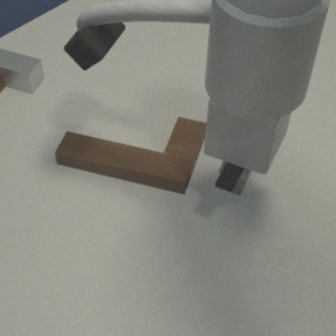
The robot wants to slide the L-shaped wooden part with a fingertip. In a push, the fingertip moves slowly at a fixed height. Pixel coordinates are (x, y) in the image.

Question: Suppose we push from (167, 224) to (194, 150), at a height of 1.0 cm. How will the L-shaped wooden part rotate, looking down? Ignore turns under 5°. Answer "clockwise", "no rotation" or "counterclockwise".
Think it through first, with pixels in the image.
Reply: In the image, it goes mostly up.
The center of mass is at (141, 156).
The push's line passes right of the center of mass.
Pushing up, right of the center of mass, turns it counterclockwise.
Answer: counterclockwise
